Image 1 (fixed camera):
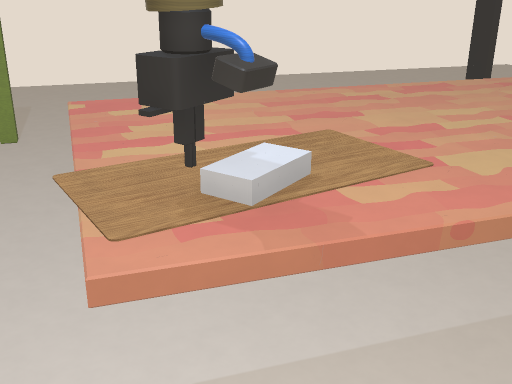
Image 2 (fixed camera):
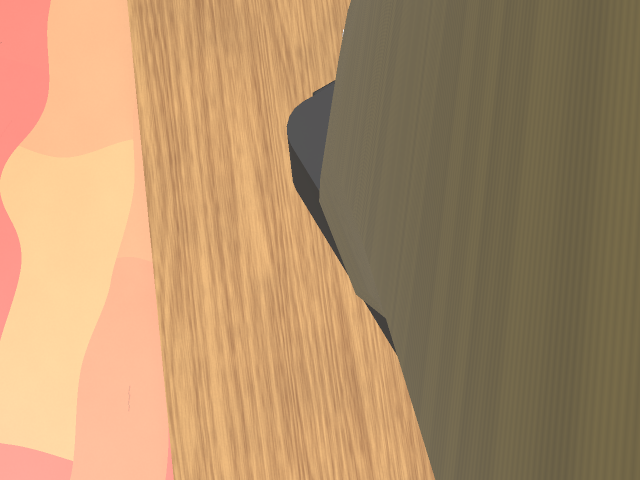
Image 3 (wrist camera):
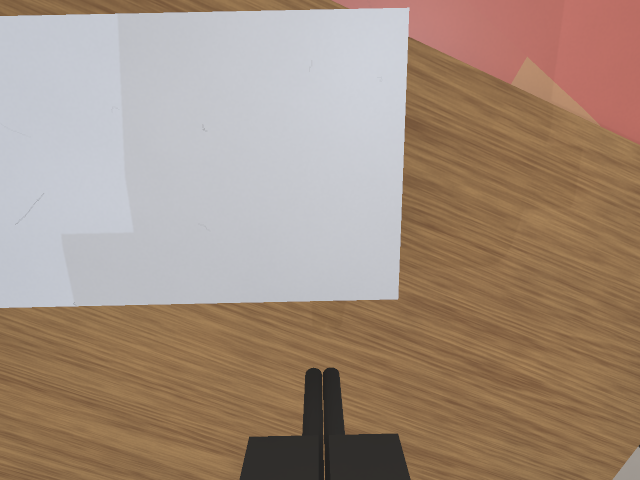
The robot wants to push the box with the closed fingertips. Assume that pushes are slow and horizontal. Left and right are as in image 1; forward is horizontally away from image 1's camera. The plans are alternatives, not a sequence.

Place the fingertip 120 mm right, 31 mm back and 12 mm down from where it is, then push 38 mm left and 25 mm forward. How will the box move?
It slides along with almost no turn.

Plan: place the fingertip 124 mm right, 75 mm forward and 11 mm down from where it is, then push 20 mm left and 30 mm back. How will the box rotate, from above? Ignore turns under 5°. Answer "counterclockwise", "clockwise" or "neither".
neither

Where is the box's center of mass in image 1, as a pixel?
(258, 171)
